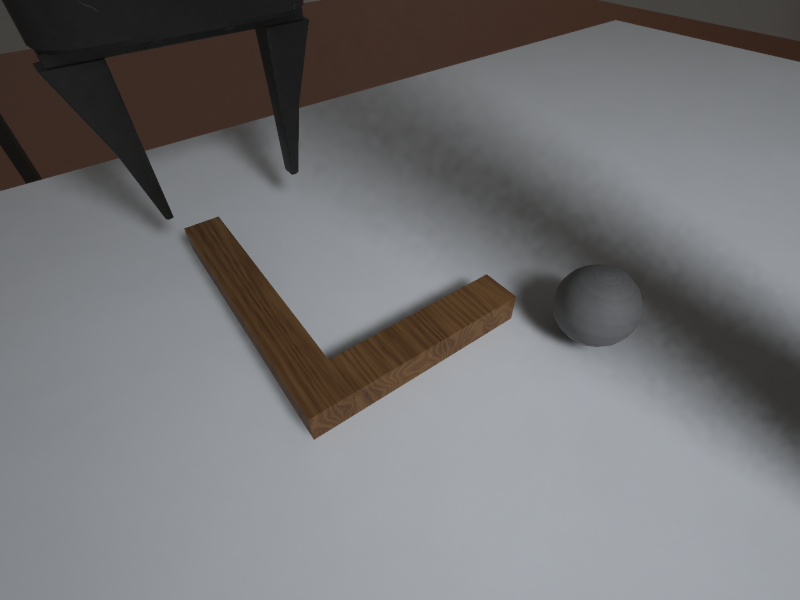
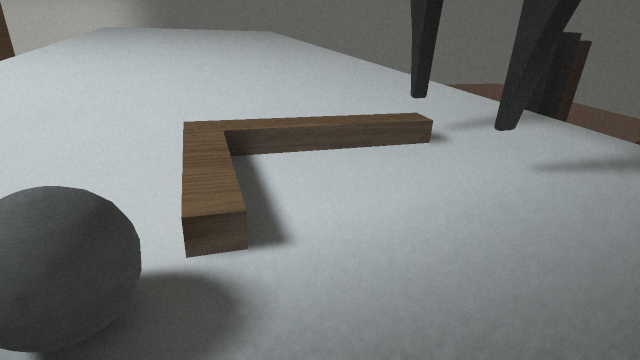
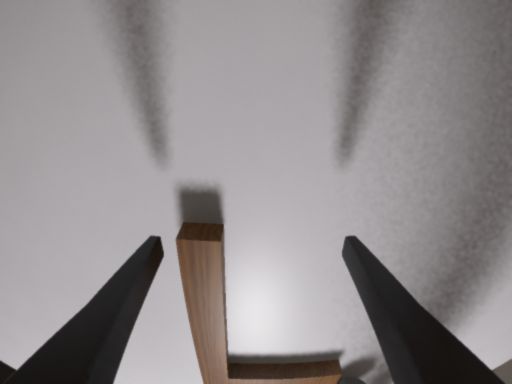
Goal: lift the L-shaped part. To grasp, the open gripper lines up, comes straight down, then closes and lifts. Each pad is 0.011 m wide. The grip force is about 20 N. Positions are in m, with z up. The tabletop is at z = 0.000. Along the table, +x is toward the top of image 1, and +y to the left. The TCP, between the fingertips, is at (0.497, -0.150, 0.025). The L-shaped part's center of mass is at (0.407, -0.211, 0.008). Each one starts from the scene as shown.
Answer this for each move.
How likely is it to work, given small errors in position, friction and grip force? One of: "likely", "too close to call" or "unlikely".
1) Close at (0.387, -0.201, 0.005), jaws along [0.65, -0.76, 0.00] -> likely
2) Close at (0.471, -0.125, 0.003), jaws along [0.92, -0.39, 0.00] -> unlikely
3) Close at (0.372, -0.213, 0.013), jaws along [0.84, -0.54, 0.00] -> too close to call
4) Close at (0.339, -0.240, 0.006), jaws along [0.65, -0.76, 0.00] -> unlikely
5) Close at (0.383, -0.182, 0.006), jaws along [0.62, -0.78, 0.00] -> likely
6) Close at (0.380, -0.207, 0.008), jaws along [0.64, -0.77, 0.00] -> likely
